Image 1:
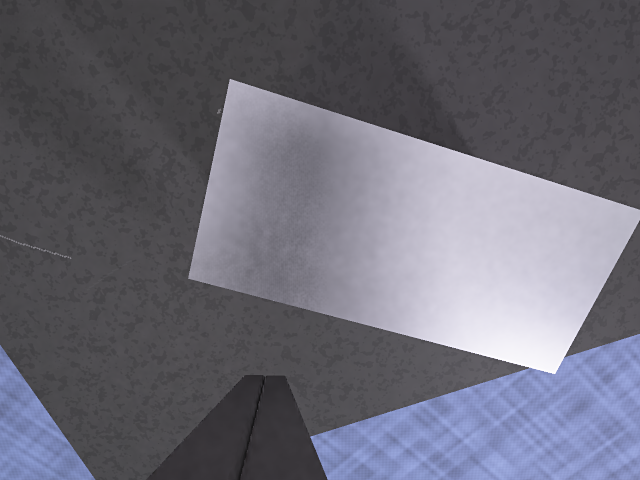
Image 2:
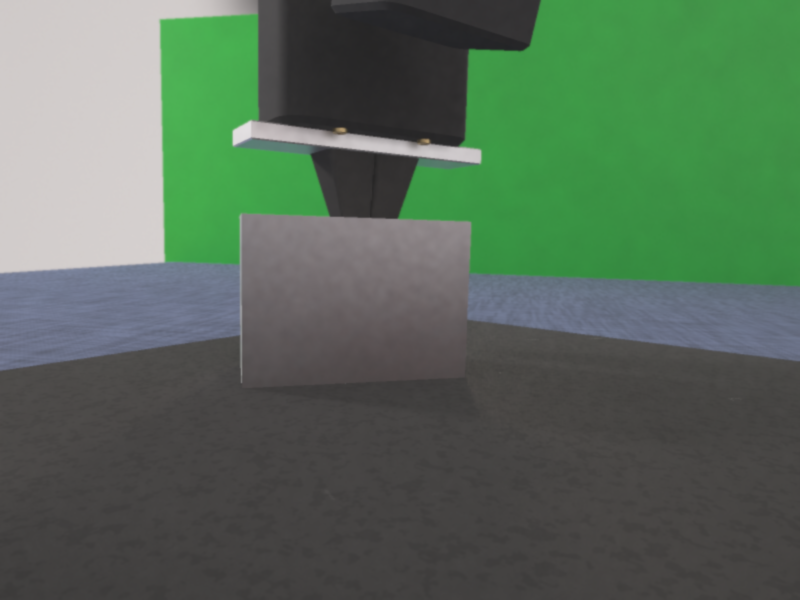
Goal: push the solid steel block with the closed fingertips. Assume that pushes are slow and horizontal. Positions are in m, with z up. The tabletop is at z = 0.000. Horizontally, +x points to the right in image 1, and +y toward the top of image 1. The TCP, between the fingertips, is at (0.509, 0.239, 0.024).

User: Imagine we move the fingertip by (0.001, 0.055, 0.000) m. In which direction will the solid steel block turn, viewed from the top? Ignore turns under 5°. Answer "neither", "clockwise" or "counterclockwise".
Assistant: clockwise
